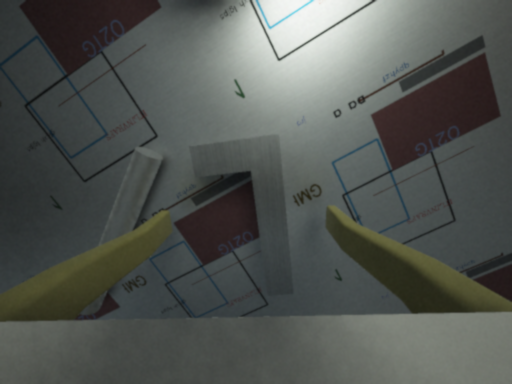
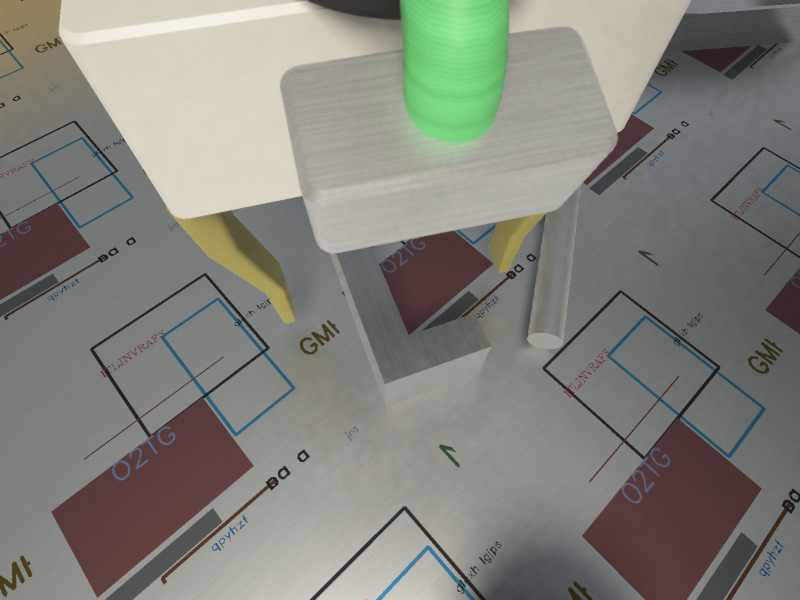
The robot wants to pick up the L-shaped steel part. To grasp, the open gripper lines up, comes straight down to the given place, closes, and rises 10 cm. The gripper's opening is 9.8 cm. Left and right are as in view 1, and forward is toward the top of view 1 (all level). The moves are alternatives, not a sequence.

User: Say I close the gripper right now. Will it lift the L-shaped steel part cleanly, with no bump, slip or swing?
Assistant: Yes

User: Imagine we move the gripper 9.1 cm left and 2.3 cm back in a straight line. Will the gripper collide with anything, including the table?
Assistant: Yes.

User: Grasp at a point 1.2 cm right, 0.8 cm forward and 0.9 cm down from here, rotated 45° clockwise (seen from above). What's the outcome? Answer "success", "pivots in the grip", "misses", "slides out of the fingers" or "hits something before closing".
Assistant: hits something before closing

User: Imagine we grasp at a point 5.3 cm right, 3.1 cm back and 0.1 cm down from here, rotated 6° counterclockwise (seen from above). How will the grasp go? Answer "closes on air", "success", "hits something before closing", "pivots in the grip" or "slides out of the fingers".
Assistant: pivots in the grip

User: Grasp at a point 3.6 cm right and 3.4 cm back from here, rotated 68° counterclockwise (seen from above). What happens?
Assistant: It slips out as the fingers close.

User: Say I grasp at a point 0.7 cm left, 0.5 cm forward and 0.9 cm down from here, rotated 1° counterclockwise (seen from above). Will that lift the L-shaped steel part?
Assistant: Yes

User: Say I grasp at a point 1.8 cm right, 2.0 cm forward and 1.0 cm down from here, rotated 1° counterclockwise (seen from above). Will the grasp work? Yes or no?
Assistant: Yes

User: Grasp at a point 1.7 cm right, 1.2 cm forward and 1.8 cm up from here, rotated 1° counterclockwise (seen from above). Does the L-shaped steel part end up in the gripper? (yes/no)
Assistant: no

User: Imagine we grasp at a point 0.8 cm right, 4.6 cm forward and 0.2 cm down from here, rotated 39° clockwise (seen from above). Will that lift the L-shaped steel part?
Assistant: No

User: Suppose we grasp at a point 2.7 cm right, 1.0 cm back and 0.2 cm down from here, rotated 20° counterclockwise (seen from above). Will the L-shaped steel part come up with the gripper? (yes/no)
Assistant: yes

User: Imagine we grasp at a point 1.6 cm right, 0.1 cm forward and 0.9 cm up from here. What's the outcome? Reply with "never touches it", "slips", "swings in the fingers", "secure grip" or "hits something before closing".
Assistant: secure grip

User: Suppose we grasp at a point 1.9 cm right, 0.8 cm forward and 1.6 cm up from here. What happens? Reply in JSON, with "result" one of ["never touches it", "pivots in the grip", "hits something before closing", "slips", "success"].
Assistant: {"result": "never touches it"}
